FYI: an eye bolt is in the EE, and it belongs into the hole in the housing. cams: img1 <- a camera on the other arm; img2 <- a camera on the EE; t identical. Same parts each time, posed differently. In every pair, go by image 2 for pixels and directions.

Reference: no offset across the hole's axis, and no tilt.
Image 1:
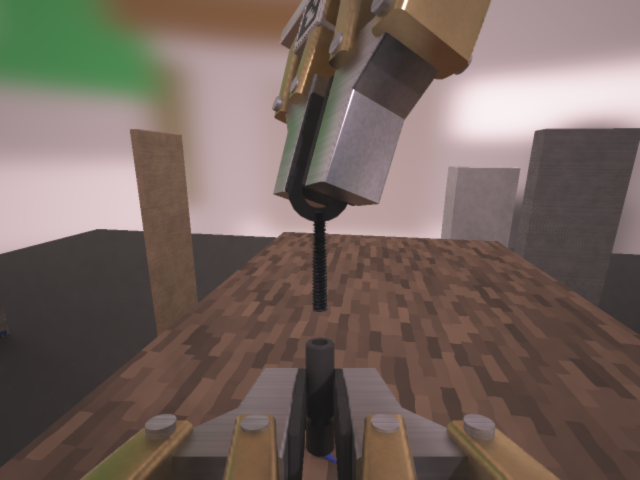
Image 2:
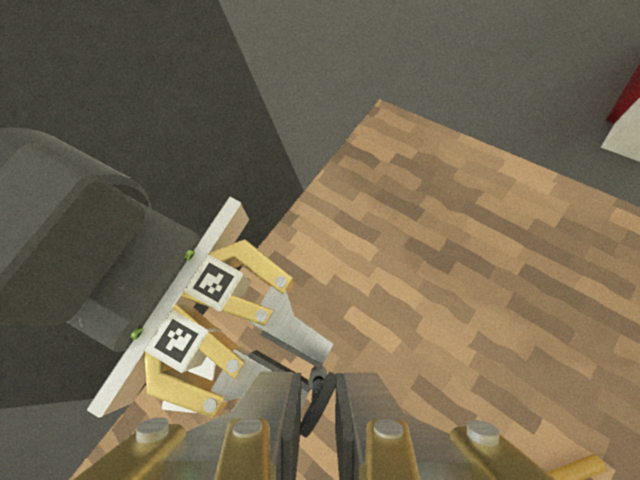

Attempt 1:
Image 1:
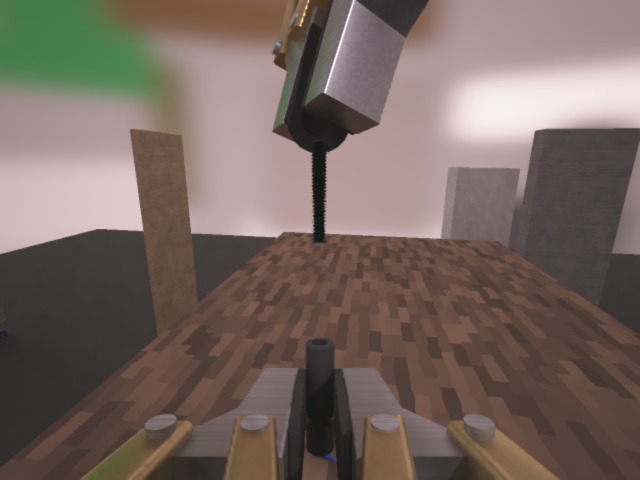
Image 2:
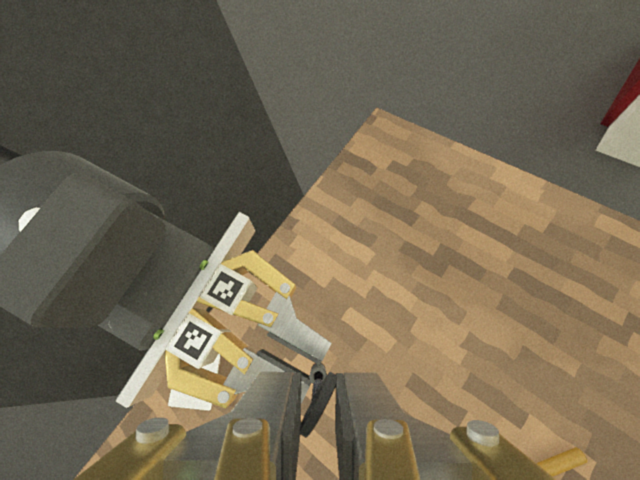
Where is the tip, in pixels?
(318, 385)

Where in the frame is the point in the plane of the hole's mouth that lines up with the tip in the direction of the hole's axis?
(318, 376)

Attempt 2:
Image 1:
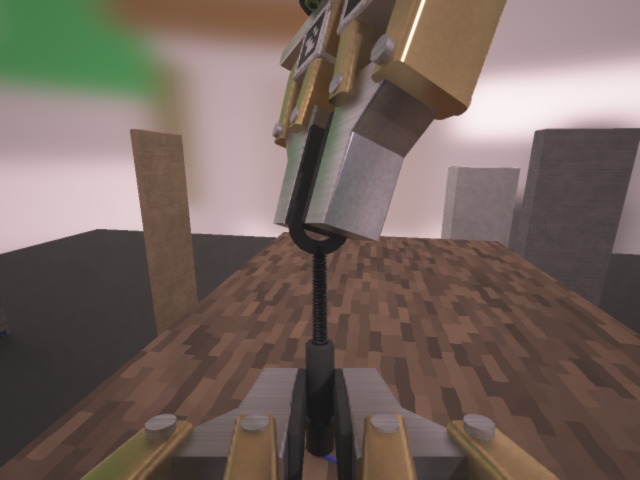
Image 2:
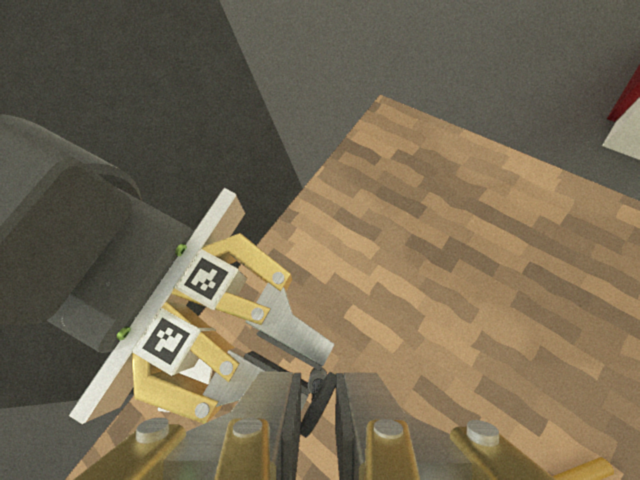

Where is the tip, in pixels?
(318, 385)

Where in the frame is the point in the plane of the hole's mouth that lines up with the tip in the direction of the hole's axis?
(318, 385)

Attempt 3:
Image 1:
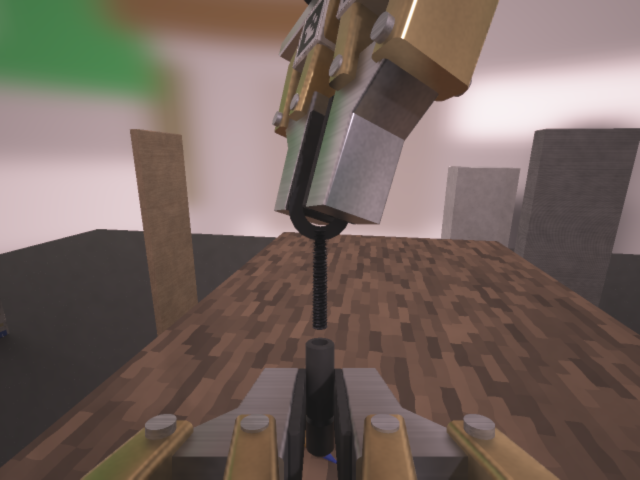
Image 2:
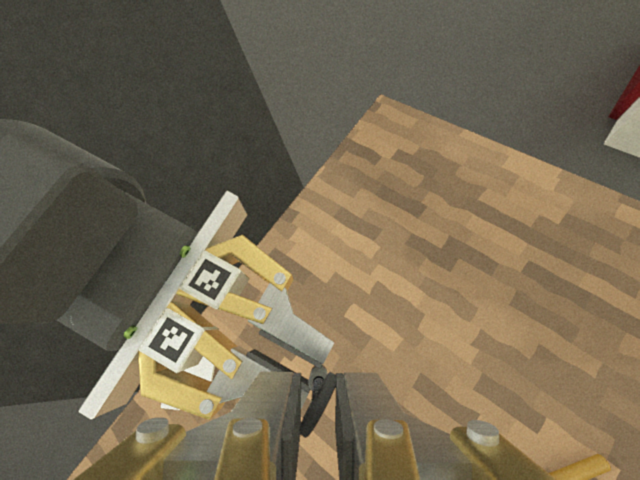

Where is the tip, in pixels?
(318, 384)

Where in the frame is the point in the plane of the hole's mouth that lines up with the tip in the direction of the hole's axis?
(318, 382)

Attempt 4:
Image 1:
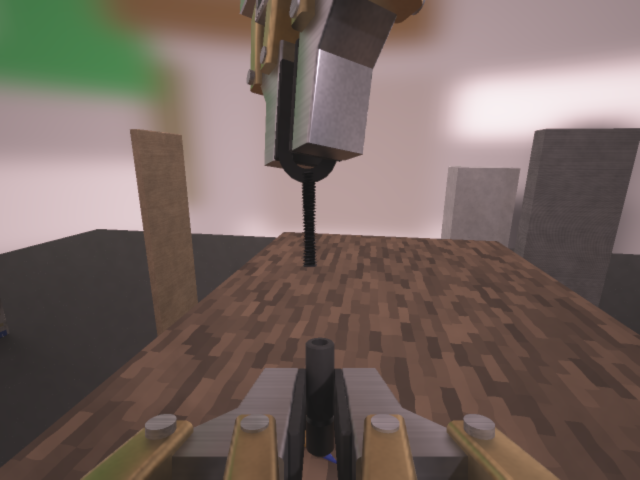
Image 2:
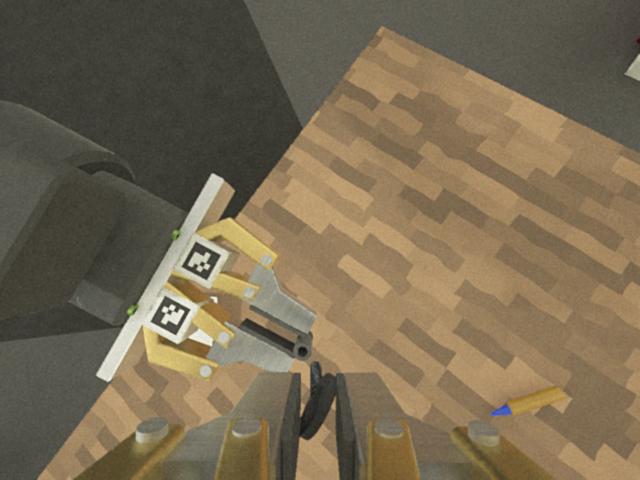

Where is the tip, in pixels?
(315, 366)

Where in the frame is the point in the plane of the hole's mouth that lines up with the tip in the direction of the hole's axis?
(316, 351)

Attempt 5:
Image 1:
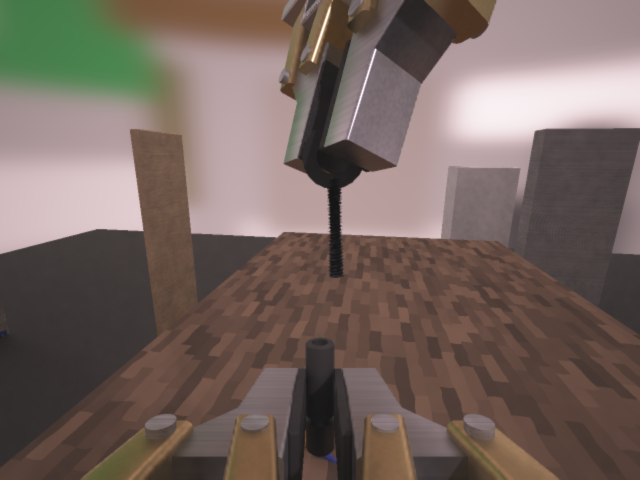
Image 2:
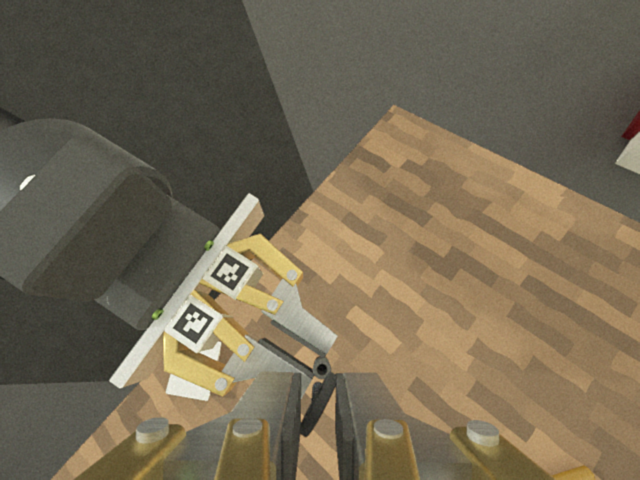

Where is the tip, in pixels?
(318, 387)

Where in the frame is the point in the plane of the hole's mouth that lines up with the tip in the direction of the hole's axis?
(318, 380)
